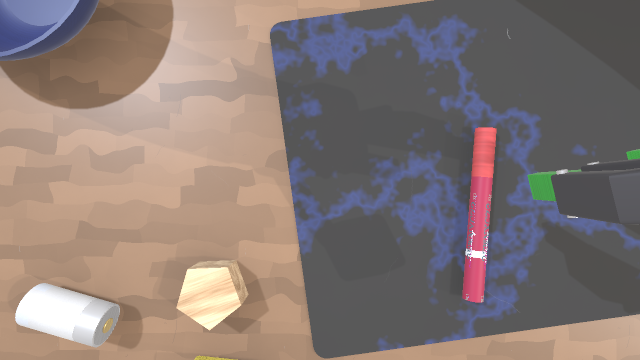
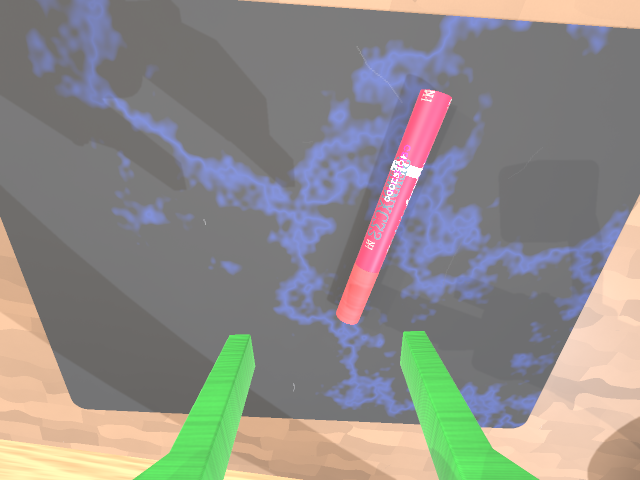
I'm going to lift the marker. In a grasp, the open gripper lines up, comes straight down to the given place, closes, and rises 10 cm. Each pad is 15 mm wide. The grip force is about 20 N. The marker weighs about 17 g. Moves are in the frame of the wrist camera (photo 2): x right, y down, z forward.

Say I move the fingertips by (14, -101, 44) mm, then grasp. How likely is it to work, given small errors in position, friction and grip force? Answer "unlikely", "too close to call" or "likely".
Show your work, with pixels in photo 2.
Open fingertips: (300, 123) and (403, 120)
Their height above the table: 7 mm
Way in: a finger hits the marker at (423, 135).
Answer: unlikely
